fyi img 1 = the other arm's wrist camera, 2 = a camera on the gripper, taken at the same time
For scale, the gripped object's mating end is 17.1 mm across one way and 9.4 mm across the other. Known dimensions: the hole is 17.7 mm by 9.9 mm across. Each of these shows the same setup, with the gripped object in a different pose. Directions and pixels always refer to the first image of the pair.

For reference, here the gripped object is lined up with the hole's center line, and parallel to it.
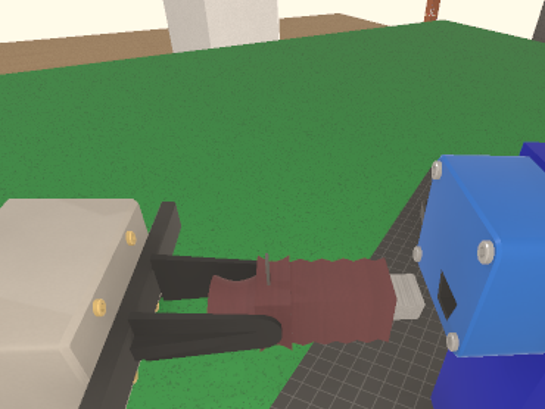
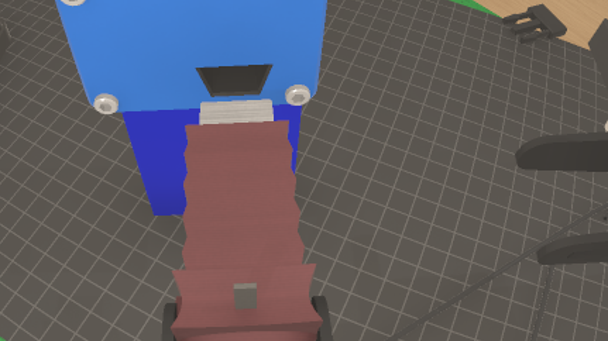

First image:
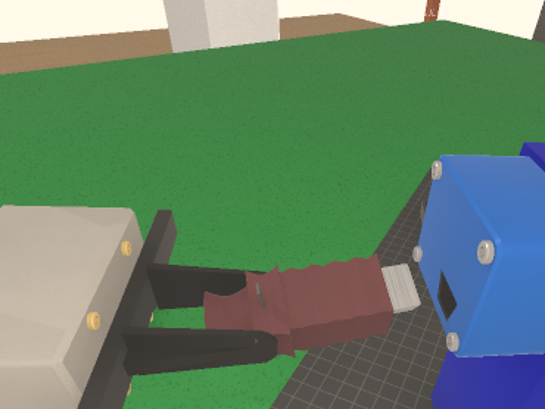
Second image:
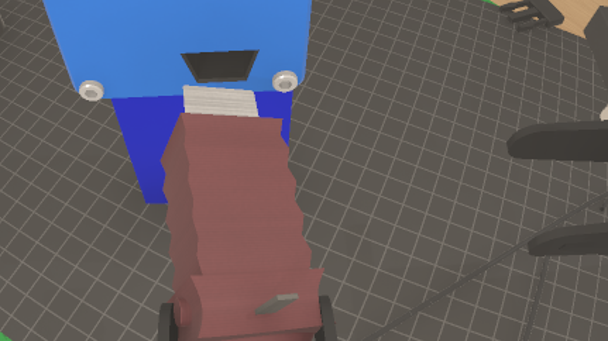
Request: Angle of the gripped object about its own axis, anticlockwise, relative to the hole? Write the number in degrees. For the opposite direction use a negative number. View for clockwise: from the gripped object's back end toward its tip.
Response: -20
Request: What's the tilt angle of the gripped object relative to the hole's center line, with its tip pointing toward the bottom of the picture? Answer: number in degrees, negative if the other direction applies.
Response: -9
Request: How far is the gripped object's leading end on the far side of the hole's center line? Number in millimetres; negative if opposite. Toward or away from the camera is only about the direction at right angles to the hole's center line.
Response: 0
